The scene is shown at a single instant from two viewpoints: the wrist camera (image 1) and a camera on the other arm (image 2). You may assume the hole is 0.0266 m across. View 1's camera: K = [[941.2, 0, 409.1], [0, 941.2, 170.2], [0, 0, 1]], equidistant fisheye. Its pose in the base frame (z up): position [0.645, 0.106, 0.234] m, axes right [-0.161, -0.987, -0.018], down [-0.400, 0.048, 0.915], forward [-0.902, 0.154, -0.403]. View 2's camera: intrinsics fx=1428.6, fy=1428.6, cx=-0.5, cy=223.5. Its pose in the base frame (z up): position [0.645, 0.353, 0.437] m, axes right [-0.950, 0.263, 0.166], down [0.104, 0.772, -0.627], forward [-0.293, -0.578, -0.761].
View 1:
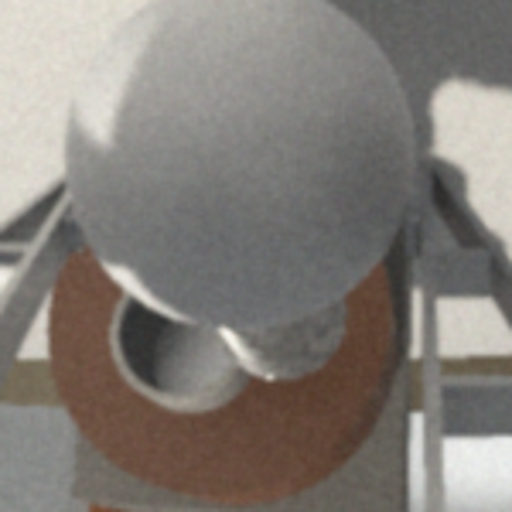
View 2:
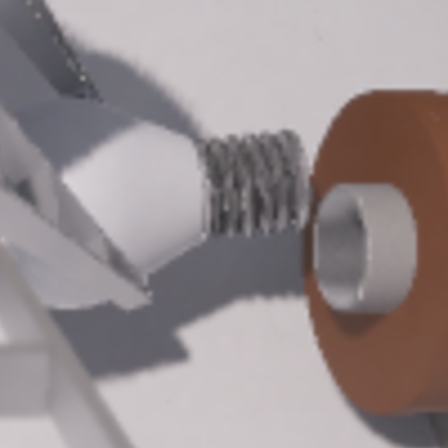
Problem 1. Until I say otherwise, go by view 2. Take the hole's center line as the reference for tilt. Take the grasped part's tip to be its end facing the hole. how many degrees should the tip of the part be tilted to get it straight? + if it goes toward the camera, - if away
-10°

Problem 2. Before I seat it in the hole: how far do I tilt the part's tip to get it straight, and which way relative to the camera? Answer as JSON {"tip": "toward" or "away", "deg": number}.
{"tip": "away", "deg": 10}

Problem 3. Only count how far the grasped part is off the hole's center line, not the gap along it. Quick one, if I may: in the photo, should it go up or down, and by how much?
Down, 17 mm

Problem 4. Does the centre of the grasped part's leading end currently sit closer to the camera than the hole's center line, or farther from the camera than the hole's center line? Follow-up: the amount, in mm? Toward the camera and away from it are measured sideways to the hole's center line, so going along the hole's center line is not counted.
15 mm farther

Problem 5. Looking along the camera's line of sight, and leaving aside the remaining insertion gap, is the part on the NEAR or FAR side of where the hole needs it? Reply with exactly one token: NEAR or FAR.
FAR

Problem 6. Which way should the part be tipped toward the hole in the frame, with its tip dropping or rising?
dropping

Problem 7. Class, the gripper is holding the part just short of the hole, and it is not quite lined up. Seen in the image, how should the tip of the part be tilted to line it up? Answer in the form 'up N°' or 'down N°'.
down 6°
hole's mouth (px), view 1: [178, 330]
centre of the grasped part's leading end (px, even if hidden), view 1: [283, 322]
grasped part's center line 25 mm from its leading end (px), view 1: [266, 261]
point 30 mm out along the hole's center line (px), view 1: [134, 288]
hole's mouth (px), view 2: [339, 248]
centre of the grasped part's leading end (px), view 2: [296, 179]
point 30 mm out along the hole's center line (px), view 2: [220, 249]
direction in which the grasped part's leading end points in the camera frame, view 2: [0.99, -0.10, 0.05]
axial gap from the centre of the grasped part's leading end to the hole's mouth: 4 mm
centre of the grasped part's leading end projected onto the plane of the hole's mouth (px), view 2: [311, 179]
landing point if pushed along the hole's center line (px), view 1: [286, 327]
